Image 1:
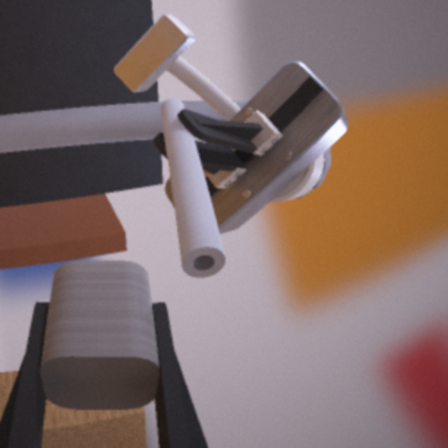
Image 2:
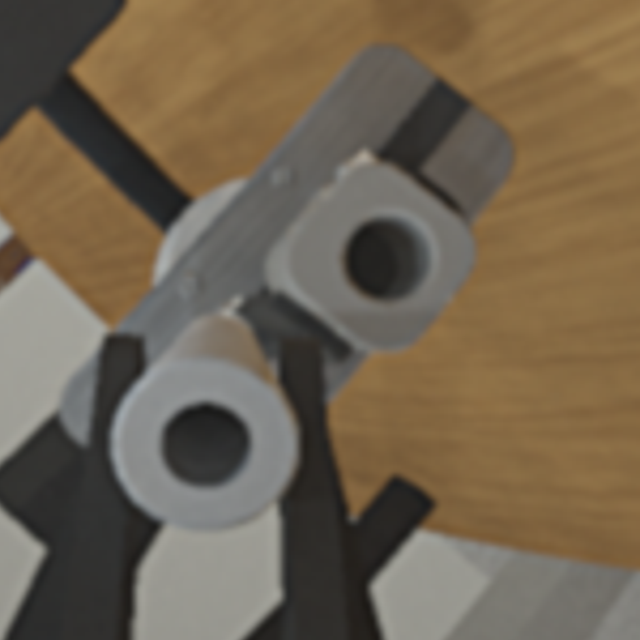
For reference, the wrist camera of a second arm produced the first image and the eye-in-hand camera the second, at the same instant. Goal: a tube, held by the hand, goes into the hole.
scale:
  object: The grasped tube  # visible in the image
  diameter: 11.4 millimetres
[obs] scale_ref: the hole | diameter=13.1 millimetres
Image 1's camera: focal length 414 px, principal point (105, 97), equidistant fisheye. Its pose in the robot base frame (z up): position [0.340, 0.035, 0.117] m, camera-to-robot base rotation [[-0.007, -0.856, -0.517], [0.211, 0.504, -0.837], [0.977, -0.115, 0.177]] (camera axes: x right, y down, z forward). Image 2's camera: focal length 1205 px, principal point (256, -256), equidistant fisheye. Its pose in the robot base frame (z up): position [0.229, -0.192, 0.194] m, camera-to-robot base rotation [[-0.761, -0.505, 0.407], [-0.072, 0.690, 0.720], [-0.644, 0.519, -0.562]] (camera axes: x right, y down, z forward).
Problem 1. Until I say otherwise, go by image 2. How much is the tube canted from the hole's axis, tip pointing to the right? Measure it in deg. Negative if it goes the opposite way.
3
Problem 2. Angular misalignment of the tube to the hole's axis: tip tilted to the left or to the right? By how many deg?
right, 3°
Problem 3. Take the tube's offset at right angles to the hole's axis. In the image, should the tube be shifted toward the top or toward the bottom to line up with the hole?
Toward the top
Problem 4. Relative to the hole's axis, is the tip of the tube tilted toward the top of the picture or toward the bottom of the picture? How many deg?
up, 2°
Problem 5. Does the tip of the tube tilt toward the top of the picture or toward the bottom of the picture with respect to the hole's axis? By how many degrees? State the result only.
up, 2°
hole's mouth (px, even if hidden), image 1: (98, 294)
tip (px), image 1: (203, 263)
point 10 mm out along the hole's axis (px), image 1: (99, 269)
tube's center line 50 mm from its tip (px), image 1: (184, 164)
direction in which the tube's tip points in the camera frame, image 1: [-0.06, 0.37, -0.93]
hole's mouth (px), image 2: (389, 257)
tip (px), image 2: (217, 352)
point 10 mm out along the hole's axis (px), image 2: (403, 253)
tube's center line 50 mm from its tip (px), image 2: (214, 380)
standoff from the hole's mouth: 0.05 cm
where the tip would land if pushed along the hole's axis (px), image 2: (217, 352)
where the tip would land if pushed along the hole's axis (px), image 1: (204, 264)
